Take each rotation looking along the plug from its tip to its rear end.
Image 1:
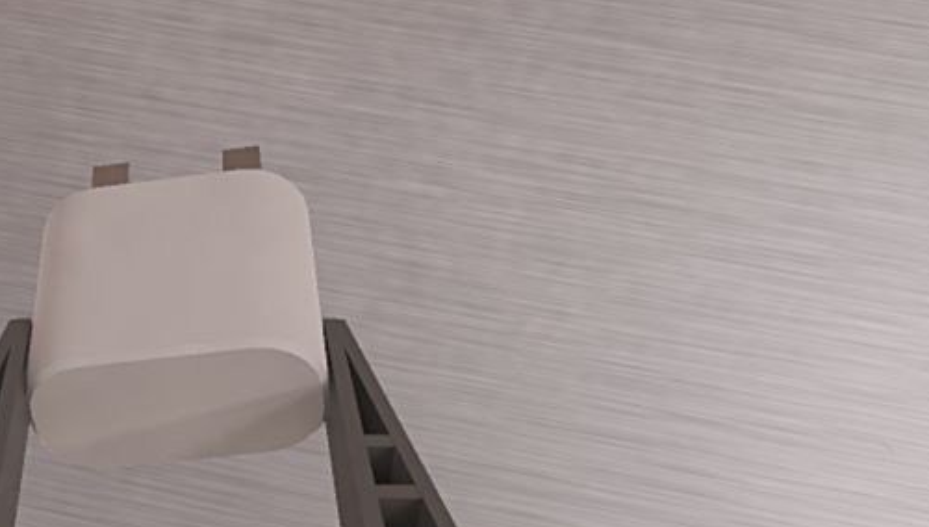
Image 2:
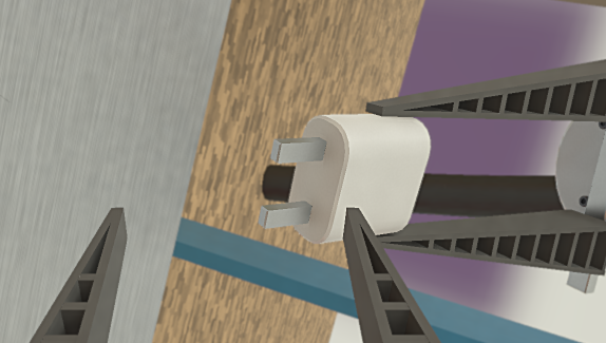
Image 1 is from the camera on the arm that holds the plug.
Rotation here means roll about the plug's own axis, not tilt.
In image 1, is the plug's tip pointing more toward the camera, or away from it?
Away
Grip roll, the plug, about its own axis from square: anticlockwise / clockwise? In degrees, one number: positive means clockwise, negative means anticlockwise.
9.0
